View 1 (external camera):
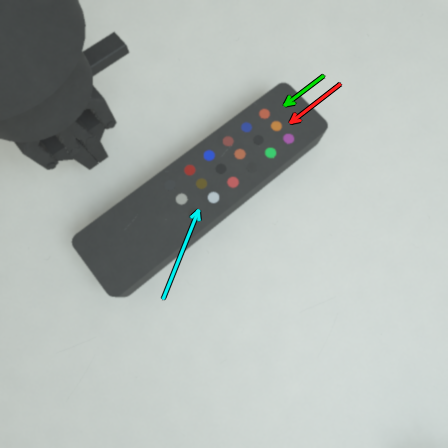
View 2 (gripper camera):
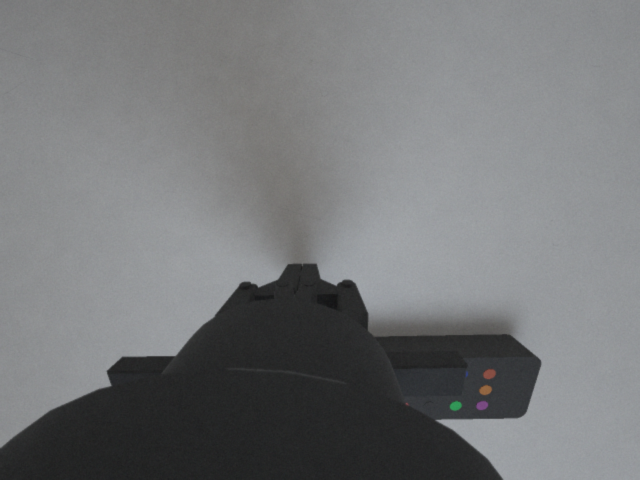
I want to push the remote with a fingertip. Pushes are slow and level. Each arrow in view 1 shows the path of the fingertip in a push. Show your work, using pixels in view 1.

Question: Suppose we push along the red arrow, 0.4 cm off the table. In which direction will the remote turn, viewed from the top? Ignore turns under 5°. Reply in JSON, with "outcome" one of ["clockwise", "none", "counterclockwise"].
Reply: Center of mass: (207, 185)
Path: (339, 84) to (291, 122)
Looking along the push, its line passes 0.1 cm right of the center of mass.
That leaves almost no lever to turn it.
Answer: {"outcome": "none"}
